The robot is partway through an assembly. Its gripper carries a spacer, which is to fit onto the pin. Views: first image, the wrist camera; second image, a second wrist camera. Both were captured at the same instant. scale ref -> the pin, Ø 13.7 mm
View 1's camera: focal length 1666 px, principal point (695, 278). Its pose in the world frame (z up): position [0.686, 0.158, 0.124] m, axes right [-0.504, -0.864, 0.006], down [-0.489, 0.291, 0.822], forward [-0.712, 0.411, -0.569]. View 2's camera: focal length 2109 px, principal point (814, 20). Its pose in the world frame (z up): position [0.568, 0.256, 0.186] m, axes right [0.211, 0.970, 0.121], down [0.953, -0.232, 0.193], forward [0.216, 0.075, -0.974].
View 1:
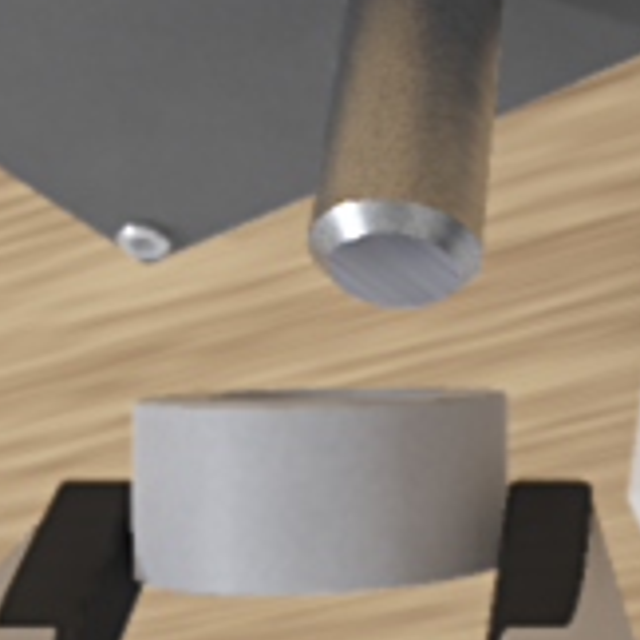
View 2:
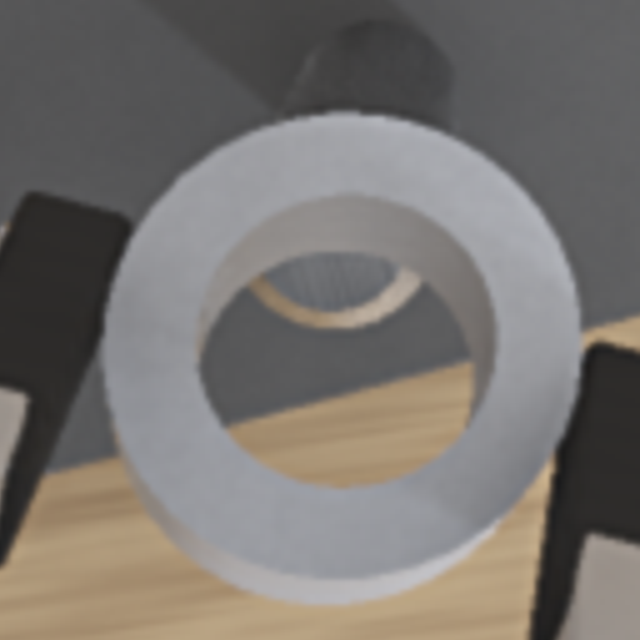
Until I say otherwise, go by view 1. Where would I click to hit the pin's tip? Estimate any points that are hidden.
(392, 270)
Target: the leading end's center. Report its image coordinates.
(324, 394)
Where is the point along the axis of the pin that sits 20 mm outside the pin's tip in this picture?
(365, 502)
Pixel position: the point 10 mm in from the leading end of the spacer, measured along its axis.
(325, 535)
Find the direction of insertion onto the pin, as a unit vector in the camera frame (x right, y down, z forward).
[-0.01, -0.82, 0.57]
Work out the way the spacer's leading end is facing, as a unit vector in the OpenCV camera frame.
[-0.01, -1.00, 0.02]
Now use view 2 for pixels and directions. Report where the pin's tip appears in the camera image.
(331, 238)
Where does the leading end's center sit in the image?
(336, 382)
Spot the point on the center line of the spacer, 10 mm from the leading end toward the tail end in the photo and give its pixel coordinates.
(347, 345)
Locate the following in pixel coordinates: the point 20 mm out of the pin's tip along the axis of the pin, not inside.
(295, 341)
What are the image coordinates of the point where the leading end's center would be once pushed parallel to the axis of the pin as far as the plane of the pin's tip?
(357, 308)
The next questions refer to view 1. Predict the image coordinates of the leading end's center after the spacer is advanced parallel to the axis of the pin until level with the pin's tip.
(346, 238)
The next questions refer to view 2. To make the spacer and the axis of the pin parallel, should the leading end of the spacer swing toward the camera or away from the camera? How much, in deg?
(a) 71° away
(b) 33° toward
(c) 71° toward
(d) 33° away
b
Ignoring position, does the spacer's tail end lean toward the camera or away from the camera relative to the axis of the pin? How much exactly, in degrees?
33° toward
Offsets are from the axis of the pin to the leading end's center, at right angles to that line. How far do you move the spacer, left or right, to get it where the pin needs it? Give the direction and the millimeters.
3 mm left
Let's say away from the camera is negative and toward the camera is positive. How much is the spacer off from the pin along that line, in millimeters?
-4 mm
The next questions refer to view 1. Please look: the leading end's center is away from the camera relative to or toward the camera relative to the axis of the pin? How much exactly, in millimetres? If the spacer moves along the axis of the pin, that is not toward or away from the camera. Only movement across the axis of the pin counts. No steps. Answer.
3 mm toward
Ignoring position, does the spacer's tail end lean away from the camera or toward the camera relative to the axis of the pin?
Away
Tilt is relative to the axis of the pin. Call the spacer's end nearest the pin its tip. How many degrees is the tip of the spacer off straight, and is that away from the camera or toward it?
33°, toward the camera
